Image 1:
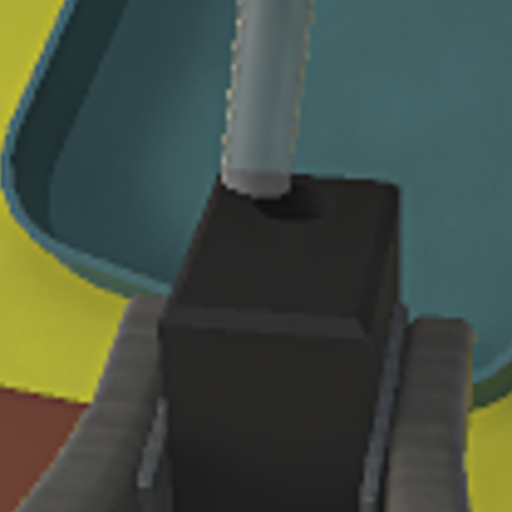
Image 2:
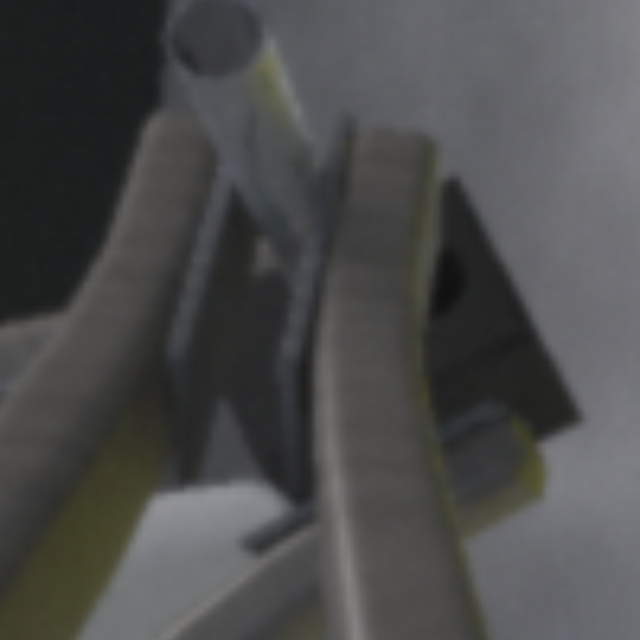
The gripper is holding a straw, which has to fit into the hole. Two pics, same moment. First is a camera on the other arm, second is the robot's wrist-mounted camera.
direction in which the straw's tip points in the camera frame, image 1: [-0.22, 0.84, 0.50]
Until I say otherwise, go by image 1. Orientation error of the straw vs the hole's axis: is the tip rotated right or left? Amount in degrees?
8° left
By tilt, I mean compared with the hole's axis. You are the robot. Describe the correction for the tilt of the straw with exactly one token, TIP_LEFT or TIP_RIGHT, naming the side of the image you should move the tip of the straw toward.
TIP_RIGHT
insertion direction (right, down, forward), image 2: [0.08, 0.31, 0.95]
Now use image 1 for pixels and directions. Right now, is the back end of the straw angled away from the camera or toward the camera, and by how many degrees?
Away from the camera, 4 degrees
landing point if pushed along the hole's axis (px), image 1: (257, 239)
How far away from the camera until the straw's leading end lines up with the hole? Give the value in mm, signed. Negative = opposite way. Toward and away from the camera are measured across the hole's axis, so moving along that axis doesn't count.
7.6
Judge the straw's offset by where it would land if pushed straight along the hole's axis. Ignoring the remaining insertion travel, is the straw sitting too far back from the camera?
No.
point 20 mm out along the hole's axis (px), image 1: (289, 17)
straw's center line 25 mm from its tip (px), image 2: (297, 214)
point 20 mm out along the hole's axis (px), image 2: (382, 215)
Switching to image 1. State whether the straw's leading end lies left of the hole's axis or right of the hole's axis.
left
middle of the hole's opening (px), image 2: (425, 280)
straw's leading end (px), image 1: (255, 181)
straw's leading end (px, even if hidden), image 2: (326, 279)
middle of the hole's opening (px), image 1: (294, 202)
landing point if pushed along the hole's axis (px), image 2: (341, 298)
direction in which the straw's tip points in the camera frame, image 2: [-0.06, 0.23, 0.97]
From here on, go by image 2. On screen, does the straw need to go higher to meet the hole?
Yes
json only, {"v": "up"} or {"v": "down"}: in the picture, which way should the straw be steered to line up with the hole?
{"v": "up"}
